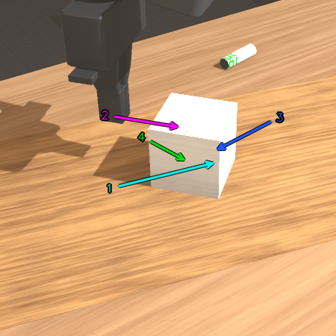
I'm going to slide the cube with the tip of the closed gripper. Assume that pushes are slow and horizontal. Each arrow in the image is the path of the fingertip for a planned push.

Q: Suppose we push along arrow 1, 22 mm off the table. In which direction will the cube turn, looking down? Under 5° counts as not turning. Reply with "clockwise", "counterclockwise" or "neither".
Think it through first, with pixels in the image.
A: The push goes from [119, 186] to [212, 163].
In the image, it goes mostly right.
The center of mass is at [194, 144]. Projected to the push's height, it's at [194, 152].
The push's line passes below the center of mass.
Pushing right, below the center of mass, turns it counterclockwise.
Answer: counterclockwise
